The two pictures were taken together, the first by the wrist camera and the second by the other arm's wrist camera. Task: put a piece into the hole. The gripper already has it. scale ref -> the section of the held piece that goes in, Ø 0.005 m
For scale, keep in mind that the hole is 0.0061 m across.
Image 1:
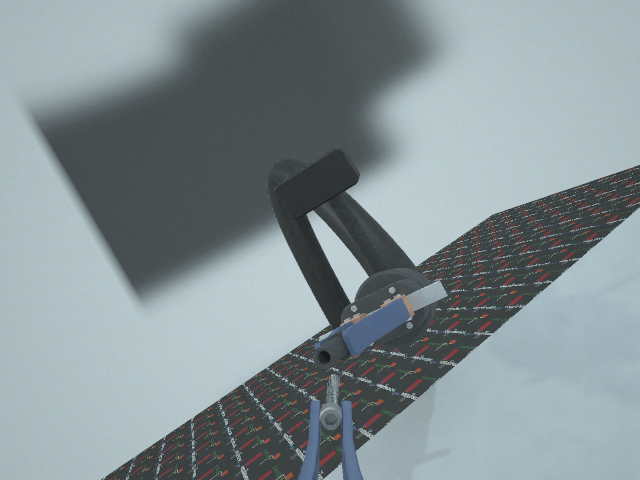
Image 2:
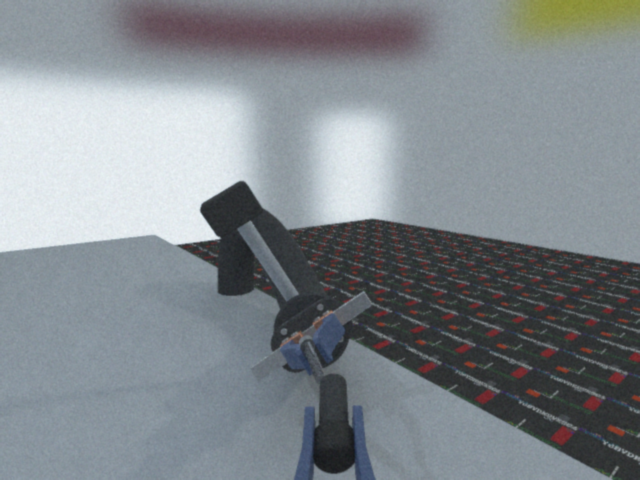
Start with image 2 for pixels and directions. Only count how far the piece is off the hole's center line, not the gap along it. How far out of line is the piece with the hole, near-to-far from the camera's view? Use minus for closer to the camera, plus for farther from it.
+9 mm
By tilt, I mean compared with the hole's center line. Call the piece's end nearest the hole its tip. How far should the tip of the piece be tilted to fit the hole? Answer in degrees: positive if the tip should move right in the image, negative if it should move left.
-14°
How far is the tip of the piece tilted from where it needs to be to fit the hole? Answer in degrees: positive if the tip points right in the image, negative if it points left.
+14°
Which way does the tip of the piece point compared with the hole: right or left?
Right
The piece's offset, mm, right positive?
-5 mm
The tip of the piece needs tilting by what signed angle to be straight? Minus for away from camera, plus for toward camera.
-11°
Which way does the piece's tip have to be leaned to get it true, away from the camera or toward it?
Away
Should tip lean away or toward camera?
away
